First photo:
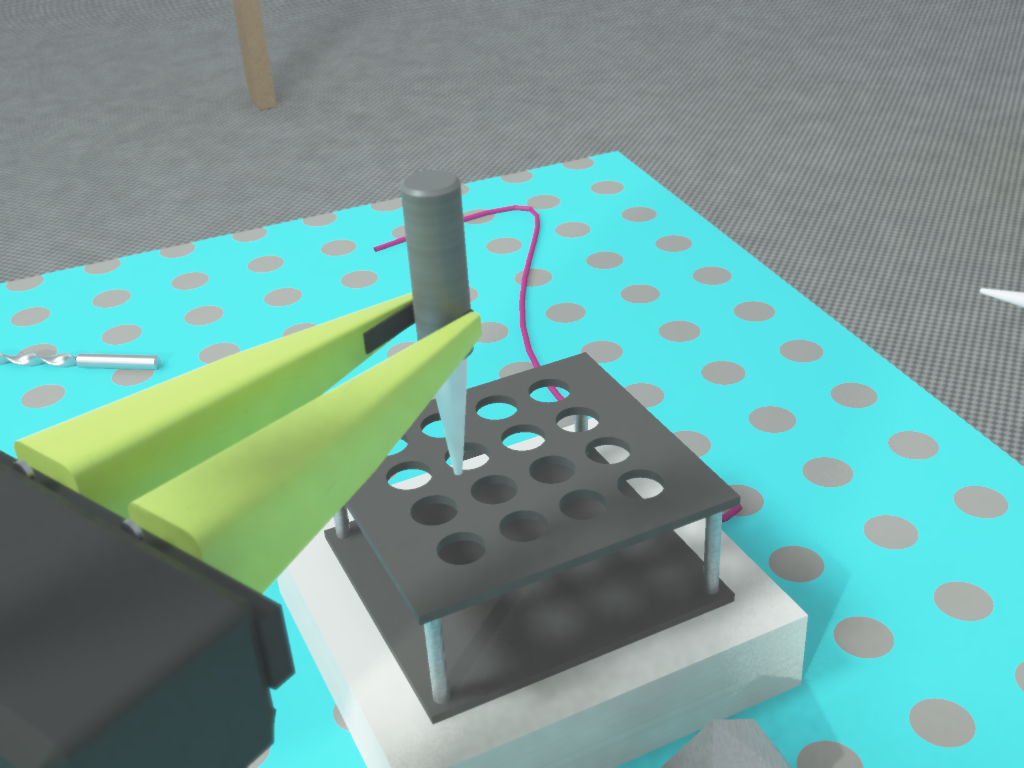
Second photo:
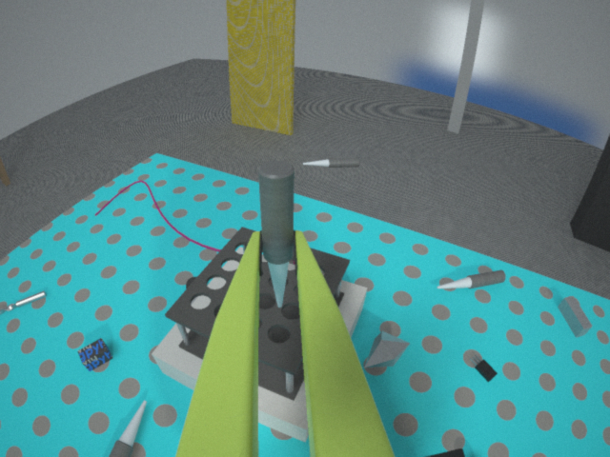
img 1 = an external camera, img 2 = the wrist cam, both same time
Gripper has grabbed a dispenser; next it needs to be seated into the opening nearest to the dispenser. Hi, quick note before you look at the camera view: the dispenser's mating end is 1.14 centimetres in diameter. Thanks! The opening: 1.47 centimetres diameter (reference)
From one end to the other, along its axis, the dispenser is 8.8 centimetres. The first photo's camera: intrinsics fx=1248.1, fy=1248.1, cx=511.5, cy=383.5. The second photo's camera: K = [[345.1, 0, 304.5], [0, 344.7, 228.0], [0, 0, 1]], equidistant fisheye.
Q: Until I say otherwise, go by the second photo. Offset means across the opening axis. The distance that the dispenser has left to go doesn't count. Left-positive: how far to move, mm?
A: 1.2 mm

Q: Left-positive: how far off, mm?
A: -1.2 mm

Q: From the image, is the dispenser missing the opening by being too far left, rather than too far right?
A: No
